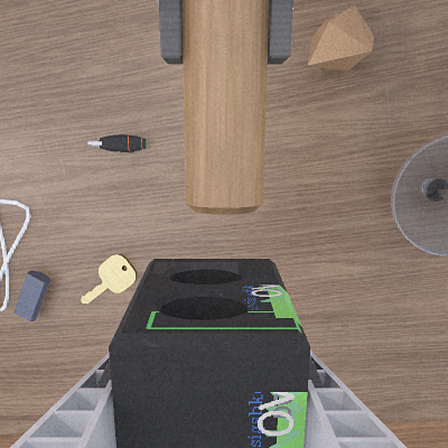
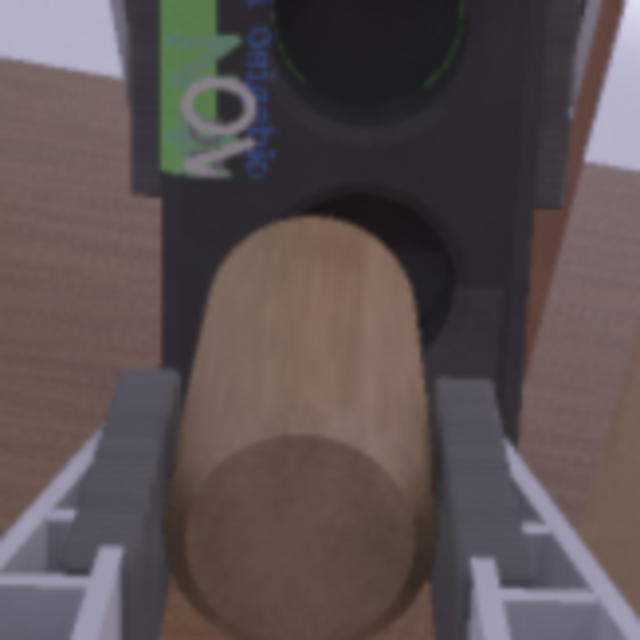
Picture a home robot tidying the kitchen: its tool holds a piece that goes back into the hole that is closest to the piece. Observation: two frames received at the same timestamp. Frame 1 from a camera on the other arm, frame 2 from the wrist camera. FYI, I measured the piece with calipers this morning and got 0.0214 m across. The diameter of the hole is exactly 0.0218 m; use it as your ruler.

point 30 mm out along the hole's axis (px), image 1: (205, 167)
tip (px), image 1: (224, 209)
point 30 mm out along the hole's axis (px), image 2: (362, 379)
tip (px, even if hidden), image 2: (311, 313)
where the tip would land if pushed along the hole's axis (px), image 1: (223, 275)
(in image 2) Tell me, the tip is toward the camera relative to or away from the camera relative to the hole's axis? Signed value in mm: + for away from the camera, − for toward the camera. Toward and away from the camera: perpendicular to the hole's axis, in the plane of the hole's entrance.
-3.3
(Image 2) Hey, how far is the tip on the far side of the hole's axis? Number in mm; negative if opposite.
-3.3
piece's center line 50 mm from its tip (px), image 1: (225, 1)
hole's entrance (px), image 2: (359, 291)
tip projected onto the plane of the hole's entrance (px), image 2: (314, 262)
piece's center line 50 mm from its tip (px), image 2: (301, 504)
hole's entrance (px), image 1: (205, 273)
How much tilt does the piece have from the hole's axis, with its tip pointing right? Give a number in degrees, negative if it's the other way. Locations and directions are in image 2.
0
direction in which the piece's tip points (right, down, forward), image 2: [0.01, -0.34, 0.94]
